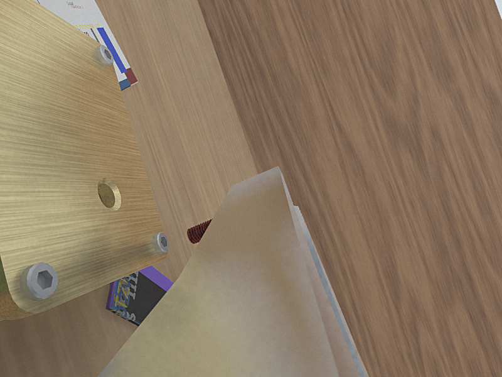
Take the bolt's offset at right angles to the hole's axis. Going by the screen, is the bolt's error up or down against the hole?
The error is down on the screen.
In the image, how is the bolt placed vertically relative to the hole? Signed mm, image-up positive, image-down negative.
-21 mm
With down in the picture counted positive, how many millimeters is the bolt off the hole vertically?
21 mm
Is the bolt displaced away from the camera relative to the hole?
Yes
